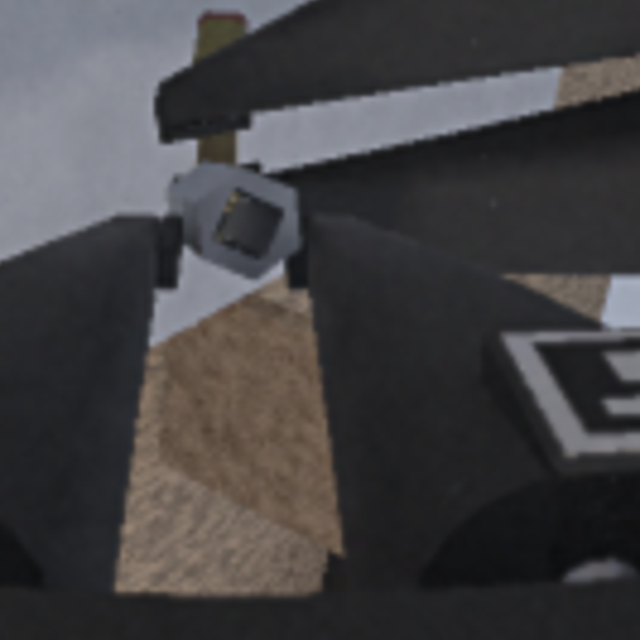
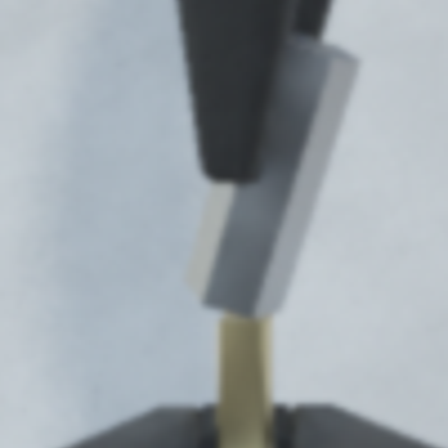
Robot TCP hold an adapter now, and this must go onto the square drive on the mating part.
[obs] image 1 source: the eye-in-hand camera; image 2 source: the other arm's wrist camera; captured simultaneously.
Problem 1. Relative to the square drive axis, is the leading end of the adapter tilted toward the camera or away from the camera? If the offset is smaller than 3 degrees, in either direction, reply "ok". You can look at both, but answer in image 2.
Away
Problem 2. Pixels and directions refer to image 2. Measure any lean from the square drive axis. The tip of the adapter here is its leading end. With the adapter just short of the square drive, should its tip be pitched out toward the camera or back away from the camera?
Out toward the camera
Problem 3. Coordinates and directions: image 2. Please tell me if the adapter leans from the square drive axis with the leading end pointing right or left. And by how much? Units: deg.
Left, 16 degrees
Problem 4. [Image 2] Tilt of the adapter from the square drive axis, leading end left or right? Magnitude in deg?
Left, 16 degrees
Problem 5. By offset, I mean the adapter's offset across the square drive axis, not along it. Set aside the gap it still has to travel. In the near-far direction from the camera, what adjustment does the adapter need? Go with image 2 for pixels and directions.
Move it nearer the camera.
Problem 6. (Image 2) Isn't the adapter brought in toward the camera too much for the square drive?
No
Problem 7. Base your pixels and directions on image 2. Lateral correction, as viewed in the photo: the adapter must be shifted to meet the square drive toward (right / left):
Right
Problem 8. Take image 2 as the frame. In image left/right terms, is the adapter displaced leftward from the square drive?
Yes
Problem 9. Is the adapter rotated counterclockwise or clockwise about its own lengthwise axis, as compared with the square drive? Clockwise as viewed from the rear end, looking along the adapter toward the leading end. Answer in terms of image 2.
Clockwise
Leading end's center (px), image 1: (207, 207)
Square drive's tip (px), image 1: (216, 189)
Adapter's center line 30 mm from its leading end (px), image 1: (242, 221)
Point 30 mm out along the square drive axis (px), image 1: (212, 277)
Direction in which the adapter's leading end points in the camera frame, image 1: [-0.13, 0.01, 0.99]
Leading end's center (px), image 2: (232, 297)
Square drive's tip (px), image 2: (245, 315)
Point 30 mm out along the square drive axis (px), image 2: (242, 83)
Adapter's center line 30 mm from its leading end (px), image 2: (297, 80)
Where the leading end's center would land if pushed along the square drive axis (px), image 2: (232, 313)
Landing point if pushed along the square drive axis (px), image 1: (207, 201)
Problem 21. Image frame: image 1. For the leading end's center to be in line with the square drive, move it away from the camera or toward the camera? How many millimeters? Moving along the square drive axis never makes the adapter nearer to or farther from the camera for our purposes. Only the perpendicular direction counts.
Toward, 2.0 mm
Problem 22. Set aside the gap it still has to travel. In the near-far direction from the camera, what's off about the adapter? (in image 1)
It's too far from the camera.
